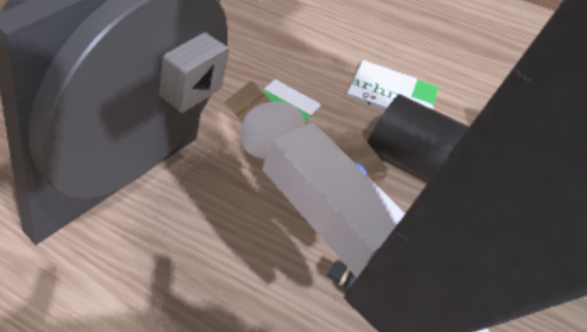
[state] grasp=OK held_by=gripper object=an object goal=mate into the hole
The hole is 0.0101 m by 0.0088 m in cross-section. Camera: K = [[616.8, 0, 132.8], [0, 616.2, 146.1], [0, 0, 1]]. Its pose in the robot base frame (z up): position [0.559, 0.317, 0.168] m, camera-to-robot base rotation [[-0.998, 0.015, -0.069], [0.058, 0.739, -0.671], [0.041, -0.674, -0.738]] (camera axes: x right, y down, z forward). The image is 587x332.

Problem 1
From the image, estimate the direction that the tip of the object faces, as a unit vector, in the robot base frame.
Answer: [0.43, -0.90, 0.01]

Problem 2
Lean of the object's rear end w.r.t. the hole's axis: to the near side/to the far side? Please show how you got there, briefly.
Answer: If it were straight, the object would be seen about 66° from end-on
It's seen about 58° from end-on
Its rear end leans 66 - 58 = 8° to the near side, so its tip points to the far side
So: Near side

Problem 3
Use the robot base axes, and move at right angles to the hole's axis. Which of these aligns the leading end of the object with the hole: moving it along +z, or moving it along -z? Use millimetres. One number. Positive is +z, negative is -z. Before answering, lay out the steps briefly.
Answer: Move toward the bottom of the picture ≈ 2.2 mm, along [0.57, 0.45, -0.68]
Move to the far side ≈ 2.2 mm, along [-0.54, -0.42, -0.73]
z: 2.2 × -0.68 + 2.2 × -0.73 = -3.1 mm
So: -3.1

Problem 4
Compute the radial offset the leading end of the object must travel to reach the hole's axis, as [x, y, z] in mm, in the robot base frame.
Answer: [0.1, 0.1, -3.1]

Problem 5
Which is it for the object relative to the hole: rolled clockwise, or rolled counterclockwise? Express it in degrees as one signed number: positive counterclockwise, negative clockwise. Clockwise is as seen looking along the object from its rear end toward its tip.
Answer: 1

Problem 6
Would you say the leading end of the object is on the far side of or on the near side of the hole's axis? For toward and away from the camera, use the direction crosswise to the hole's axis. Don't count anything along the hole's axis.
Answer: Near side

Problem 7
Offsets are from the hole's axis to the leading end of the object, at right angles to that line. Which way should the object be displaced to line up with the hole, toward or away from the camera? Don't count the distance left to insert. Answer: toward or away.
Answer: away

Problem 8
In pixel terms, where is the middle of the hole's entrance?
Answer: (205, 80)

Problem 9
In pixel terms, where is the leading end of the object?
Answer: (240, 95)

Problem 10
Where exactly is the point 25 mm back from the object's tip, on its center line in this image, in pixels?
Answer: (299, 158)

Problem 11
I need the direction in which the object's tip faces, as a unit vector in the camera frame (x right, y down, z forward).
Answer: [-0.48, -0.67, 0.57]

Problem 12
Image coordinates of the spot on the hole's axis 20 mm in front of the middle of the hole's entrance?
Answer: (259, 119)

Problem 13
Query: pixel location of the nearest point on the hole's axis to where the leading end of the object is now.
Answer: (237, 104)

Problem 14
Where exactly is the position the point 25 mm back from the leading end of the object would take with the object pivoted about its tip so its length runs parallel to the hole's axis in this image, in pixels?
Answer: (315, 149)
